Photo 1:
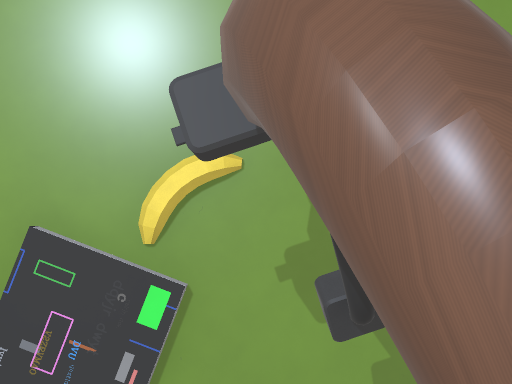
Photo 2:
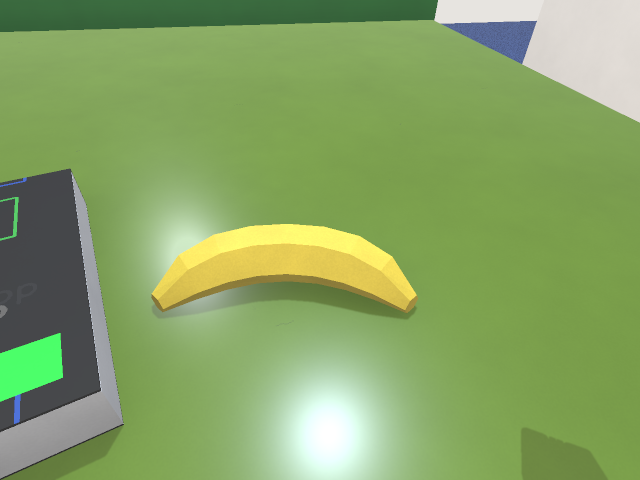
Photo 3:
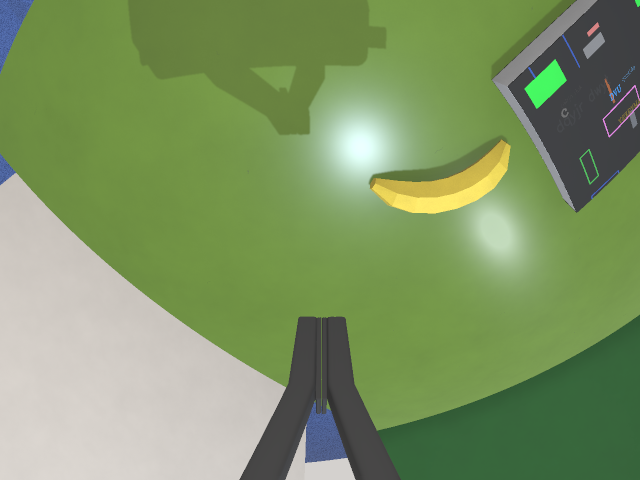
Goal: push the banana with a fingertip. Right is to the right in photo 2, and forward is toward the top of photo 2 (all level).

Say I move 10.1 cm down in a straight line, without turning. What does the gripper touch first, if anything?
Nothing
